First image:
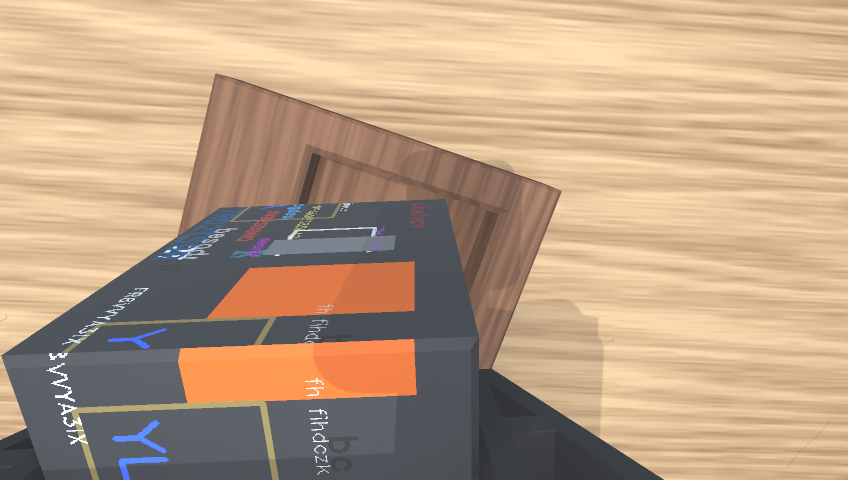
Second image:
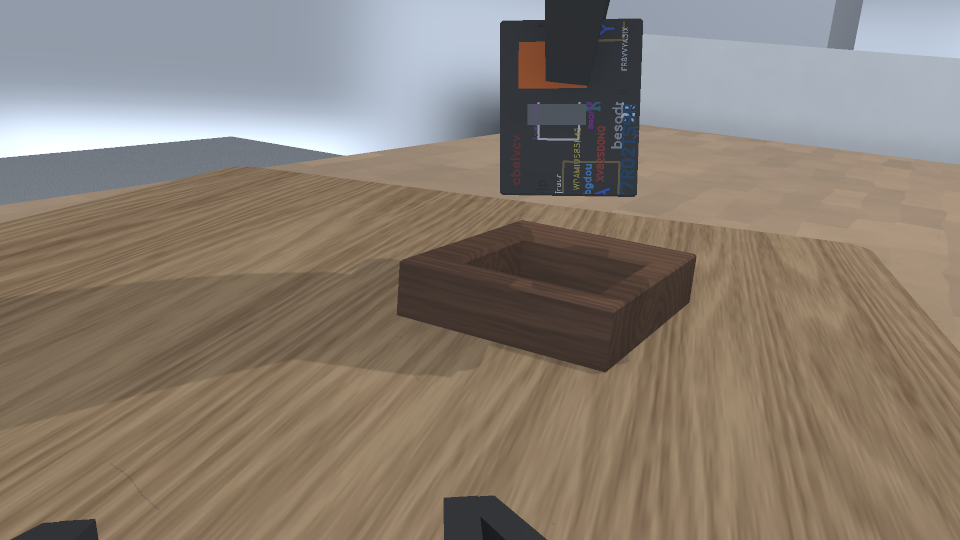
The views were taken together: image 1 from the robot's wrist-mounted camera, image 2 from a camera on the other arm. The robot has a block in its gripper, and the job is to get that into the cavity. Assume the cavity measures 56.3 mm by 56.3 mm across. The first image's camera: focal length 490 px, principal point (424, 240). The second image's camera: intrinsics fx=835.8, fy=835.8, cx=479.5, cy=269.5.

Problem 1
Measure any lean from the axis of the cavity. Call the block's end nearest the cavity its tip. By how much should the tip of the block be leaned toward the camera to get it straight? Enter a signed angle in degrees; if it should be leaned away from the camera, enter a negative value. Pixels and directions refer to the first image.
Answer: -6°

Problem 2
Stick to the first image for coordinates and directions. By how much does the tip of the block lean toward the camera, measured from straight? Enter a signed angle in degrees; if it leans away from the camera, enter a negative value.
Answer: 6°

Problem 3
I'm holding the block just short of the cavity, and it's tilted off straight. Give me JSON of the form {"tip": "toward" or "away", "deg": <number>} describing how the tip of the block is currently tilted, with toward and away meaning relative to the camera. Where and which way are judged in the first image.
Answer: {"tip": "toward", "deg": 6}

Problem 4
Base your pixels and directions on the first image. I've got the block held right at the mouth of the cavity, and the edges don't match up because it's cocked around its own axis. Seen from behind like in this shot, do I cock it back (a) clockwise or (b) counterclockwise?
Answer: a

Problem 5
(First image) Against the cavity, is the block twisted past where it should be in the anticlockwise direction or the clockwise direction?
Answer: anticlockwise

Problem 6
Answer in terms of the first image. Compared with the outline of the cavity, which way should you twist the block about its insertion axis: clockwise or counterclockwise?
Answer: Twist it clockwise.

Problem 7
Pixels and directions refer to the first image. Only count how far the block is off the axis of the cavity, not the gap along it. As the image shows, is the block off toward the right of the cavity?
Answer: No

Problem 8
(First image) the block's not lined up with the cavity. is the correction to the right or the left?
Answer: to the right

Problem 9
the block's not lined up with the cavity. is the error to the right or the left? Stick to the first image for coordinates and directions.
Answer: to the left
